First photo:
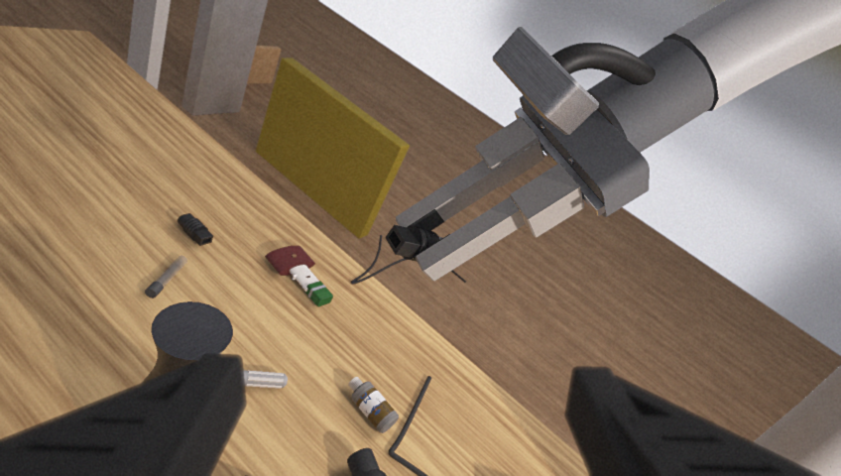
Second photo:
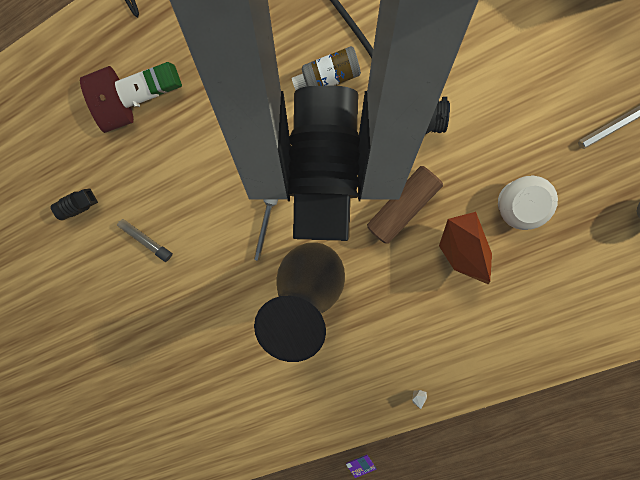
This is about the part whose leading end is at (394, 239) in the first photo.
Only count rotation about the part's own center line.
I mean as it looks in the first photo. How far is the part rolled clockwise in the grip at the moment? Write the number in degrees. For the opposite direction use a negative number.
-6
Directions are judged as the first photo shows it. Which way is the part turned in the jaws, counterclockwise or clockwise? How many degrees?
Counterclockwise, 6°
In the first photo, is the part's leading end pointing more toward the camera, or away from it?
Toward
